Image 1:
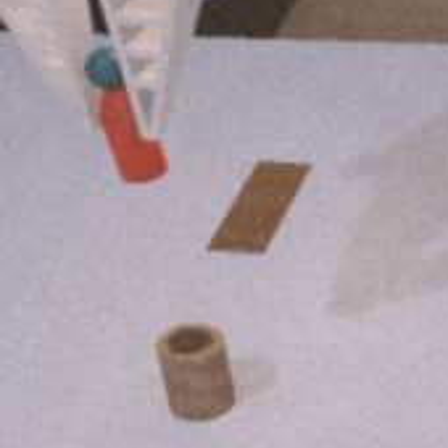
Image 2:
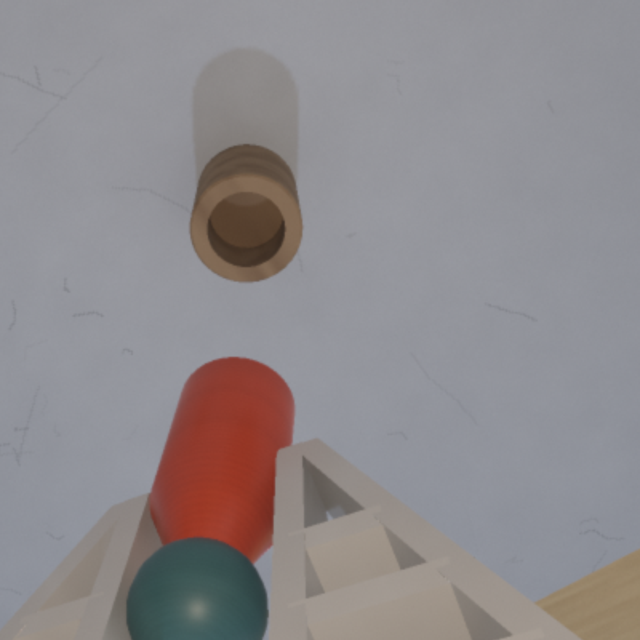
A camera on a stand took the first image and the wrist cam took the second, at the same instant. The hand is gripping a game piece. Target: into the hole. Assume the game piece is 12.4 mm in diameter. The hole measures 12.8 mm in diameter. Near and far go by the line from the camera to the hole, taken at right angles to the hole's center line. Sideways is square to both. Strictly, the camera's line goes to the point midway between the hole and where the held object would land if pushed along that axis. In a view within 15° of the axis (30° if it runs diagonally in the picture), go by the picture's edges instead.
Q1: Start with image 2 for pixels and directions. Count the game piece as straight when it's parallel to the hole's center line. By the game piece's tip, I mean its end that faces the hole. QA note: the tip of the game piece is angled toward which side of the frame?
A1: Right
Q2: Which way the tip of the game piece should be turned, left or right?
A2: It should be turned to the left.
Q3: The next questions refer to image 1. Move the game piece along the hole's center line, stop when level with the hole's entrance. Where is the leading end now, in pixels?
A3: (182, 344)
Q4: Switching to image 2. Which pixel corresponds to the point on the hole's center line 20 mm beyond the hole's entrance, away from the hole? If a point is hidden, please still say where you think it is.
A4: (245, 271)
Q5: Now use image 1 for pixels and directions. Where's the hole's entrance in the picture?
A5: (189, 341)
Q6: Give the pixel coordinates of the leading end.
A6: (145, 172)
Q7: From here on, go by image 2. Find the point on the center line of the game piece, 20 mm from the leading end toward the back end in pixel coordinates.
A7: (214, 523)
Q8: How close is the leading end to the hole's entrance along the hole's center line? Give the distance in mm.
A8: 57 mm
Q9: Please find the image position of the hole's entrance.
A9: (246, 230)
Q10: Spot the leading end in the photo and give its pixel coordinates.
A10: (237, 405)
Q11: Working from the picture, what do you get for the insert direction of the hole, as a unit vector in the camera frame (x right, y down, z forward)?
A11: [0.03, -0.40, 0.92]
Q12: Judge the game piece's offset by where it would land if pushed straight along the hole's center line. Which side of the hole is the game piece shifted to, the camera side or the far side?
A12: The far side, 2 mm.
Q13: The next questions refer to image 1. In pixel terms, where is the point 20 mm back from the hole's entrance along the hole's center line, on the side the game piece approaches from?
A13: (177, 283)
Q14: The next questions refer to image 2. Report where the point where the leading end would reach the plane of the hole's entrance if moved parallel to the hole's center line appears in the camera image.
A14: (242, 242)
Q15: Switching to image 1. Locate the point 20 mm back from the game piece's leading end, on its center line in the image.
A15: (121, 106)
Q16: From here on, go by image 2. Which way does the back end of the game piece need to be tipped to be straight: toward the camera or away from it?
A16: The back end needs to be tipped toward the camera.
